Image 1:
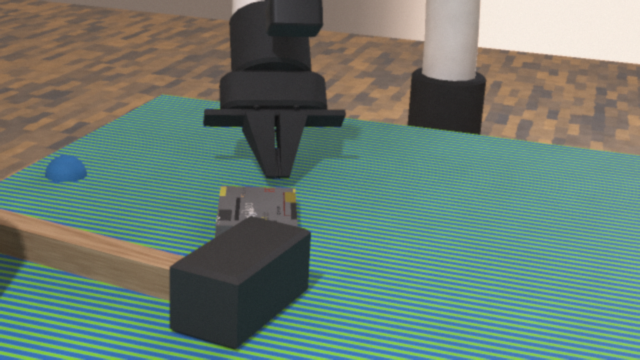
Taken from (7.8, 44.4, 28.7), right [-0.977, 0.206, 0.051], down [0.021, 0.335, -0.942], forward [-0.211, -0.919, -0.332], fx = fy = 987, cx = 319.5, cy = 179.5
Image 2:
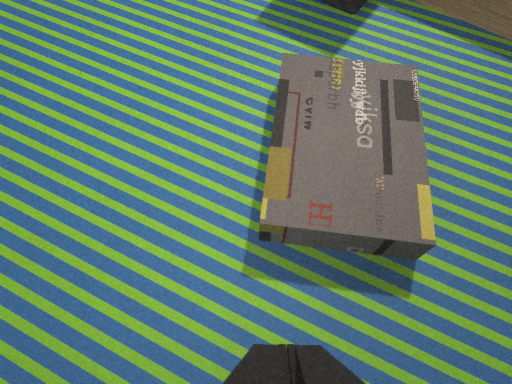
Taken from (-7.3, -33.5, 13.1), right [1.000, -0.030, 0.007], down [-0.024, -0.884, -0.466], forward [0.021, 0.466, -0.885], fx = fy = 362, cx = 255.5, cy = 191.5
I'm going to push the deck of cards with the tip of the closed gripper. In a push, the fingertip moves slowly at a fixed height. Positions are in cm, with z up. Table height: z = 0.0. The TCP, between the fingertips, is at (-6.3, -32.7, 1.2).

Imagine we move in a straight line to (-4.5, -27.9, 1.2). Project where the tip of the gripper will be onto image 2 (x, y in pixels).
(324, 206)

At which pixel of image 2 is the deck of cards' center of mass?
(343, 147)

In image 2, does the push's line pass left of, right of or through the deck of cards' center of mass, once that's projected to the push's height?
Through it

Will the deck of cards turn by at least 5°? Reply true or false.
false
